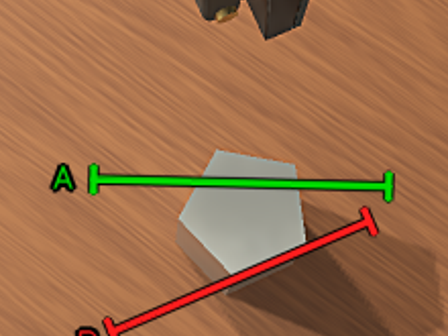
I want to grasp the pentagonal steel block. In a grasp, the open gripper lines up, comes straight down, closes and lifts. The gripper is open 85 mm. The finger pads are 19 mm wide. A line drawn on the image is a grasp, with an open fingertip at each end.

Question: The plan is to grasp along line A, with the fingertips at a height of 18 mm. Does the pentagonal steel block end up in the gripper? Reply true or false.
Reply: true
